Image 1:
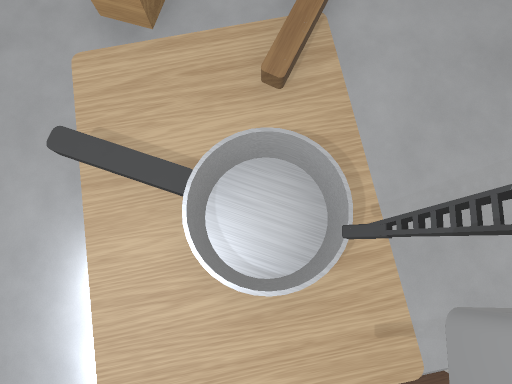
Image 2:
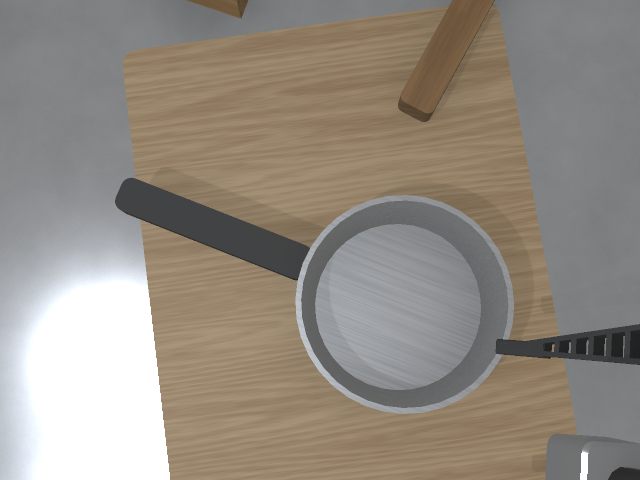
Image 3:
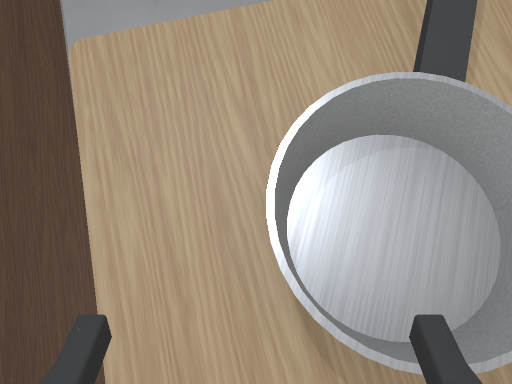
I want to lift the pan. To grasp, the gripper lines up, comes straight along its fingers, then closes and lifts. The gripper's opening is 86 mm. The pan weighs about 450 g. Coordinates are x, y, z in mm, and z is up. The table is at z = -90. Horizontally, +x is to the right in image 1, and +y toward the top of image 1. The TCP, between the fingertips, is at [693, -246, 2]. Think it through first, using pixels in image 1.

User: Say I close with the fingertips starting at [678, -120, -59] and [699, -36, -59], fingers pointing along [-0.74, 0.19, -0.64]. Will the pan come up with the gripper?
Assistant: Open fingertips: [302, 147] and [322, 60]
Their height above the table: 31 mm
Way in: a finger hits the pan at [329, 155].
Answer: No.
